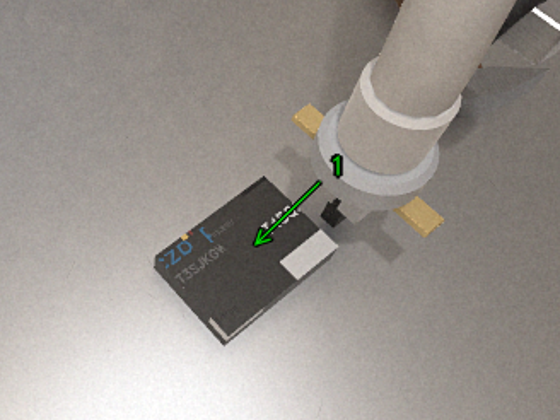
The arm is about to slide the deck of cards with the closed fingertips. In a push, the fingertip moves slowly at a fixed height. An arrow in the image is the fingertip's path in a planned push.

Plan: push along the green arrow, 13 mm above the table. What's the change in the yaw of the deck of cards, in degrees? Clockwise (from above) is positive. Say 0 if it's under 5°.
0
